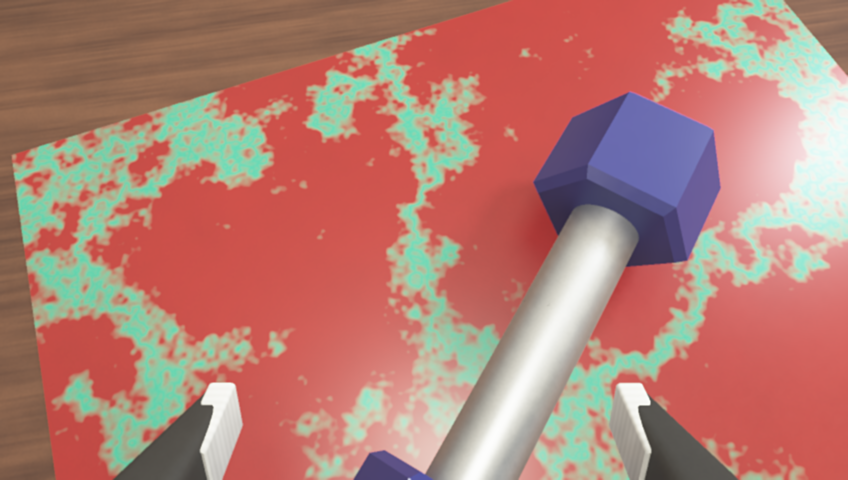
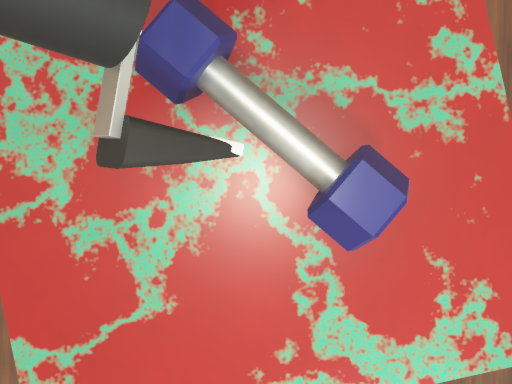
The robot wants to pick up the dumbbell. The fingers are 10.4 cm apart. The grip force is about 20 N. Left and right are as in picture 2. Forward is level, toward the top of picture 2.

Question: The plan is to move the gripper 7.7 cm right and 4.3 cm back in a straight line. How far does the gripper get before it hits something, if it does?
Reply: About 5.4 cm
